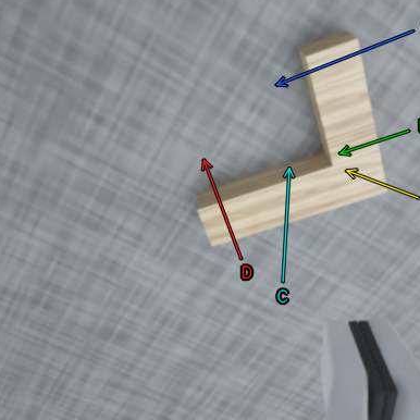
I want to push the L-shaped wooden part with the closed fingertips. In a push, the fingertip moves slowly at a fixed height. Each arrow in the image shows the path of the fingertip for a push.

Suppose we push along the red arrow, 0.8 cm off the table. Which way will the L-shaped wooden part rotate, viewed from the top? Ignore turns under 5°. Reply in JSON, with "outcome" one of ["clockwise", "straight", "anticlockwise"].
{"outcome": "clockwise"}
